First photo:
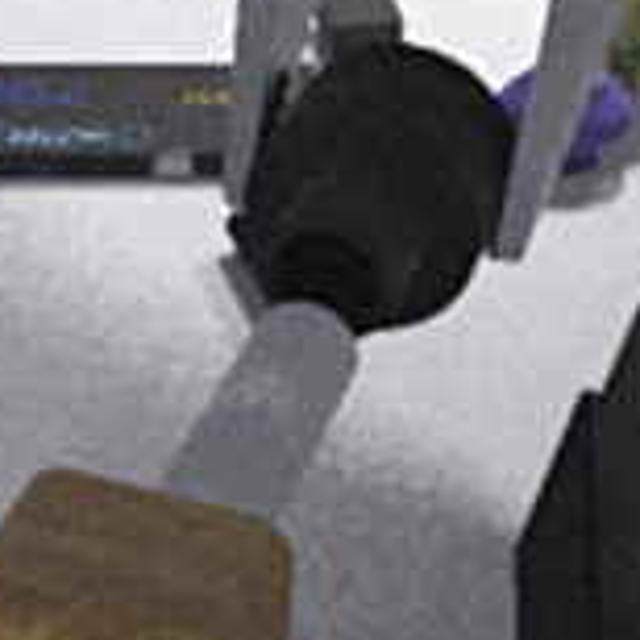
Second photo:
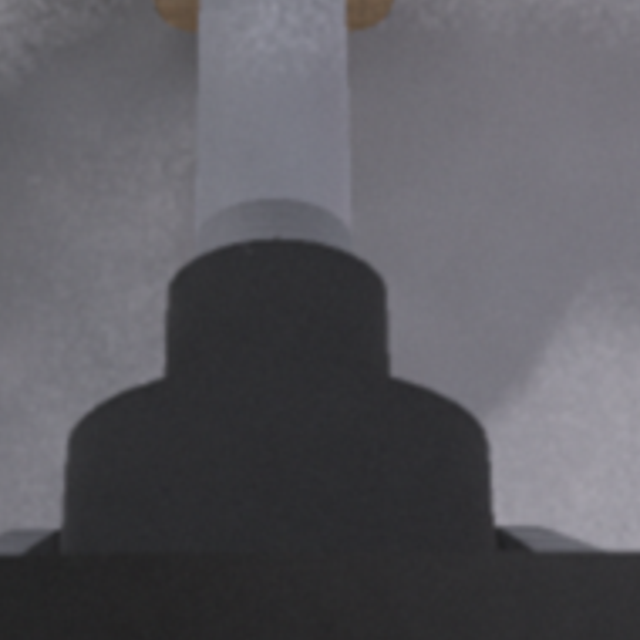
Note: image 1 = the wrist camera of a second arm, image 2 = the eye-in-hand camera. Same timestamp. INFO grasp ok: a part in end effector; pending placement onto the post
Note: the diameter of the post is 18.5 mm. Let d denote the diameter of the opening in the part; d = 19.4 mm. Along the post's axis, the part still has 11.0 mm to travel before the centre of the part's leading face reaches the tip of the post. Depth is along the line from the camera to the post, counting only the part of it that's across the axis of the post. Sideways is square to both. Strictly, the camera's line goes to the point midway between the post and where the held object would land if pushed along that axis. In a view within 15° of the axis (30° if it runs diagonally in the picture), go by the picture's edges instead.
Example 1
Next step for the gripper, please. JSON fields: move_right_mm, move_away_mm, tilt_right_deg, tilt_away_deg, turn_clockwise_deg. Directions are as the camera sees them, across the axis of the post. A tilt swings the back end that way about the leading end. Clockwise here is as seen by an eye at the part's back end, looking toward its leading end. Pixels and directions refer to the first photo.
{"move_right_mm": 2.8, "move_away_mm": 5.8, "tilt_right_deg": 0, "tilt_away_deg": 0, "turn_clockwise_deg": 0}
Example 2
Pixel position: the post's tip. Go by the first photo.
[305, 350]
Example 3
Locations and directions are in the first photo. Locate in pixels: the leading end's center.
[325, 282]
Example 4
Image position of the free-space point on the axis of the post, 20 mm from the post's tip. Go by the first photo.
[341, 287]
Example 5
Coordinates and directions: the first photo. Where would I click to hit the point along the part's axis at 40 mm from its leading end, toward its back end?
[391, 171]
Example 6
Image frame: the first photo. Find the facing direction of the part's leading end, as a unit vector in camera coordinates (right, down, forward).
[-0.36, 0.62, -0.70]
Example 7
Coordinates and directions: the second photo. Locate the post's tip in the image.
[273, 244]
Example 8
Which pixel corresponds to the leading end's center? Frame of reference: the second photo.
[276, 298]
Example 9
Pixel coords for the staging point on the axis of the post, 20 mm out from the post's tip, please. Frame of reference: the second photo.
[273, 398]
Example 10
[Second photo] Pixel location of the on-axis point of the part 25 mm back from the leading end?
[277, 510]
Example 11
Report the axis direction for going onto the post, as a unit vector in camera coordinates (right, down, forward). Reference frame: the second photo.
[0.00, -0.94, 0.34]
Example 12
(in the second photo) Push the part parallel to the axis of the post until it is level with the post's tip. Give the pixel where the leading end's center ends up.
[276, 212]
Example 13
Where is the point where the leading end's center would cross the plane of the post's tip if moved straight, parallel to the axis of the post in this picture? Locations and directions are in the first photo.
[305, 317]
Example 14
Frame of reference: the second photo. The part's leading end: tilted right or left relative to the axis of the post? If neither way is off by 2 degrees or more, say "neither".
neither
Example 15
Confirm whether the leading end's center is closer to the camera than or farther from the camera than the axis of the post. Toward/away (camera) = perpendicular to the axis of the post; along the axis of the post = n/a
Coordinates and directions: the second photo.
Closer
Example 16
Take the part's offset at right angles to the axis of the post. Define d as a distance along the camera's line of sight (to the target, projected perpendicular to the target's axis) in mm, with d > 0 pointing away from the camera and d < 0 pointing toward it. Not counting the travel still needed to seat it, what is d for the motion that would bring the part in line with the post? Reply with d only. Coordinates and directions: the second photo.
6.4
